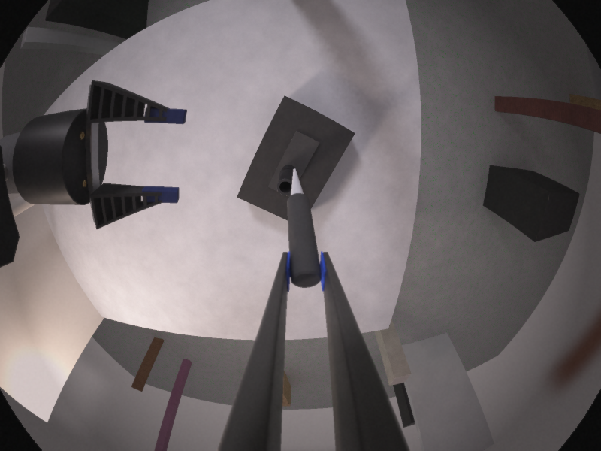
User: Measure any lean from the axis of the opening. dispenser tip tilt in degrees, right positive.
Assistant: -4
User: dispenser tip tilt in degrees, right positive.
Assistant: -4
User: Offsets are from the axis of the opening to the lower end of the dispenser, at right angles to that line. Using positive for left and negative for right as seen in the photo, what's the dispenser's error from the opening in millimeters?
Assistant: -10 mm
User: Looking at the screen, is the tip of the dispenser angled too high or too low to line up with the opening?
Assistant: Too high
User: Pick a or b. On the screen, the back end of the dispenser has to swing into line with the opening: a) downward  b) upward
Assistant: b
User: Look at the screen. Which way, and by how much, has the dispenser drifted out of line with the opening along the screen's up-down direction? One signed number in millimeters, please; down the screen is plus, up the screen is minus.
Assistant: -23 mm
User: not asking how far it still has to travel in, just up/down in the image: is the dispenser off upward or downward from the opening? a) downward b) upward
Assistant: b
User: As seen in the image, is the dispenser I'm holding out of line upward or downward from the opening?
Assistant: upward
